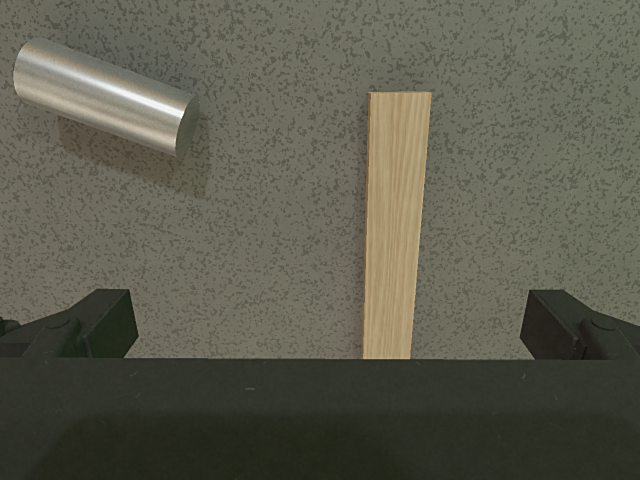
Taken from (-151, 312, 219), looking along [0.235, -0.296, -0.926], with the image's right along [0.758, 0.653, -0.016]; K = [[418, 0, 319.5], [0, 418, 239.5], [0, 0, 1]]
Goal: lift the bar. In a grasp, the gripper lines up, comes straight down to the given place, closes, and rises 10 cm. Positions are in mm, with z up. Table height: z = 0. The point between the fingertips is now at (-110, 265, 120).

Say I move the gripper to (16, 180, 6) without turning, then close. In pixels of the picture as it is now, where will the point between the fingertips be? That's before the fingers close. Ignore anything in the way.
(386, 412)

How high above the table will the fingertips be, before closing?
6 mm

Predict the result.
It's held firmly, and lifts cleanly.

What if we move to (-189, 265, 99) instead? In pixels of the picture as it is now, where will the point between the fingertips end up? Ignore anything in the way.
(113, 111)

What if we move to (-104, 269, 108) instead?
(352, 294)

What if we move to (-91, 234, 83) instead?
(311, 341)

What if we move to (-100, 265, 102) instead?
(351, 300)

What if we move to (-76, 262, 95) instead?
(394, 335)

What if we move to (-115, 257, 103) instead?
(299, 293)
